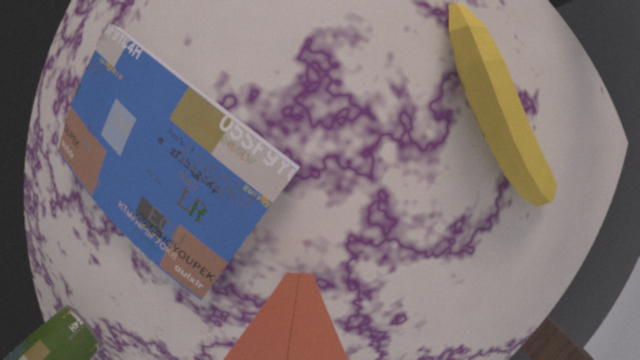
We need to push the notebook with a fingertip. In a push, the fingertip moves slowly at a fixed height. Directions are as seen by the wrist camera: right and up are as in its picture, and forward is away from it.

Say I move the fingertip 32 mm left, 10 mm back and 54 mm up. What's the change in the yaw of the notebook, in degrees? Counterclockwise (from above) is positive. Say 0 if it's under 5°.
11

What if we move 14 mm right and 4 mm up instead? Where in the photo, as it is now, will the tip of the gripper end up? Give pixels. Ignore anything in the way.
[325, 273]

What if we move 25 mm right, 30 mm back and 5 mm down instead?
[353, 315]
